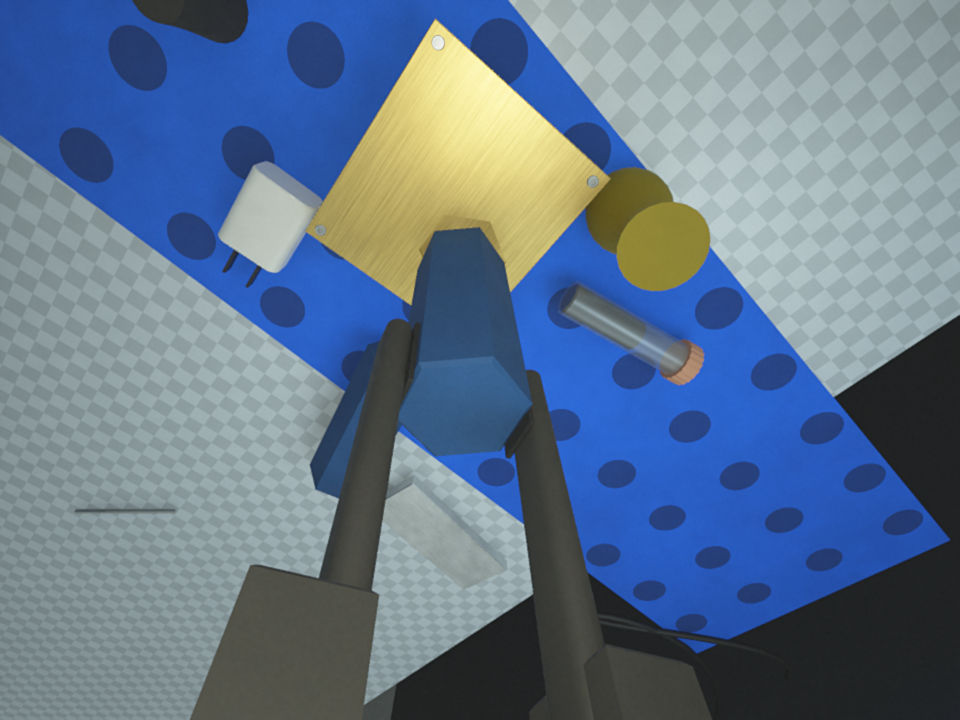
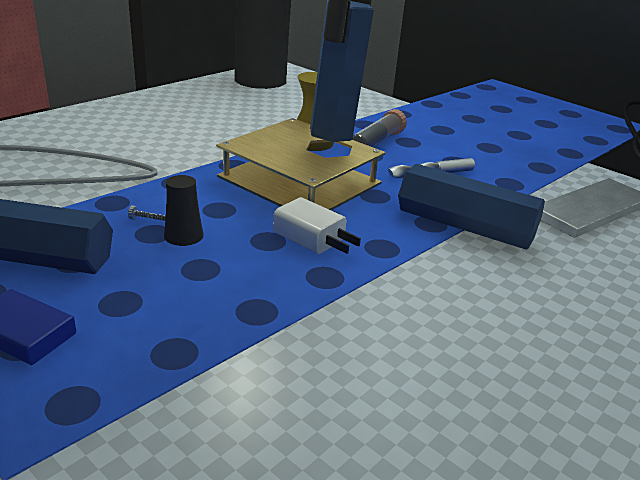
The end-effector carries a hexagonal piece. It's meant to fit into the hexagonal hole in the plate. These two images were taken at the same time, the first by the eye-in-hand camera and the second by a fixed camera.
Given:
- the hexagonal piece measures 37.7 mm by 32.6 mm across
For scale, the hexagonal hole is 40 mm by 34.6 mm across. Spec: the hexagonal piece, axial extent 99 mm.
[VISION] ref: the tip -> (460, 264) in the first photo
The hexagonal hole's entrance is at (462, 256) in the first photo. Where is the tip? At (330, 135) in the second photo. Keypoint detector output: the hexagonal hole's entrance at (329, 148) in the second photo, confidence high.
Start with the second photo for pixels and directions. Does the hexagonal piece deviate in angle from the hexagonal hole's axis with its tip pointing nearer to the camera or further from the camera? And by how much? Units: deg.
nearer, 4 degrees
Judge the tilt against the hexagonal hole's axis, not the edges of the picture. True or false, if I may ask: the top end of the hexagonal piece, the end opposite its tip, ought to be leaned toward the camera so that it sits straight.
True
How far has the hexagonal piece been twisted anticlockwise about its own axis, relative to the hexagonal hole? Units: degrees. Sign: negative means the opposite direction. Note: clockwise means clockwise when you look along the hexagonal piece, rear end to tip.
12
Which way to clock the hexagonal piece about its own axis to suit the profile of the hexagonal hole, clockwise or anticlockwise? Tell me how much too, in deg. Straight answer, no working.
clockwise, 12 degrees
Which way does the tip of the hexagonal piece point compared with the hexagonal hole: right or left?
Left
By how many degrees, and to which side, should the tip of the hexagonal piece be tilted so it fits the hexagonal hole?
4° to the right
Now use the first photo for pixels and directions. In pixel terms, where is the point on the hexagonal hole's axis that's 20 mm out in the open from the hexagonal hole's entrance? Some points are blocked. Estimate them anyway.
(459, 271)
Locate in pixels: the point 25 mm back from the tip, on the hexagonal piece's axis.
(461, 289)
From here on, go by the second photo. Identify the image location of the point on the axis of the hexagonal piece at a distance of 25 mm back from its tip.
(335, 104)
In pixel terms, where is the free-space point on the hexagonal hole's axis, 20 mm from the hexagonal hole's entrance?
(331, 124)
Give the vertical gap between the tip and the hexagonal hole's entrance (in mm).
11.2 mm
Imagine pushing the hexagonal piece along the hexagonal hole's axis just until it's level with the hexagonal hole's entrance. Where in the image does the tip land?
(329, 148)
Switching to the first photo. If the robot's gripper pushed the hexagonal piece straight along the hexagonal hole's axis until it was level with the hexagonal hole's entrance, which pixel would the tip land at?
(462, 256)
